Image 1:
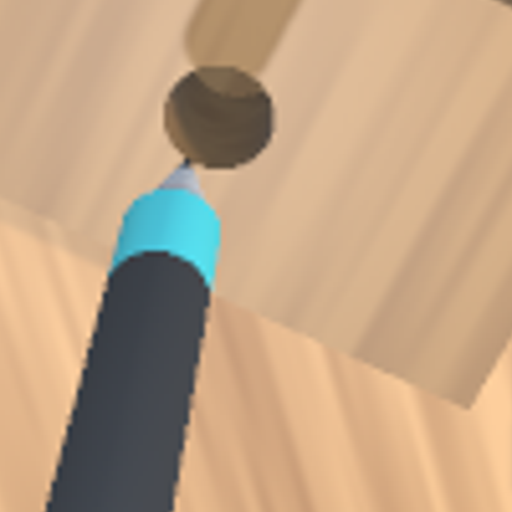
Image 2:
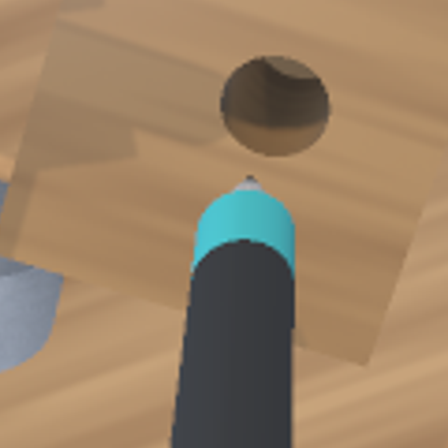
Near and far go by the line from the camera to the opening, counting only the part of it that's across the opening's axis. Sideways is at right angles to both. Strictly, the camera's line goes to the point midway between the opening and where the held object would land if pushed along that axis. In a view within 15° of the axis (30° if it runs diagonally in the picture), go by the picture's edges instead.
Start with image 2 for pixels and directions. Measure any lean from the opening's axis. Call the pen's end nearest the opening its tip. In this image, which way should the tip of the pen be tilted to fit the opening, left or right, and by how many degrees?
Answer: Right, 7.0 degrees
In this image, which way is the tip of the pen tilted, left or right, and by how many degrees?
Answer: Left, 7.0 degrees
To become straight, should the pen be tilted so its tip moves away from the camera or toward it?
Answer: It should be tilted so its tip moves toward the camera.
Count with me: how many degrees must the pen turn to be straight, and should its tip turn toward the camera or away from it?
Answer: 3.8 degrees, toward the camera.
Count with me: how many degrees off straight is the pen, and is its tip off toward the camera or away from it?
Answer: 3.8 degrees, away from the camera.
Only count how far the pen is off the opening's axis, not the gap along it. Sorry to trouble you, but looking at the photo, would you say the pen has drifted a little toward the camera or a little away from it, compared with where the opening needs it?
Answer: away
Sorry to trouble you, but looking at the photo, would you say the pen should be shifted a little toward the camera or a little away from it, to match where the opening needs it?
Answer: toward
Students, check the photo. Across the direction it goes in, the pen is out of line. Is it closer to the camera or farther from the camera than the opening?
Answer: Farther
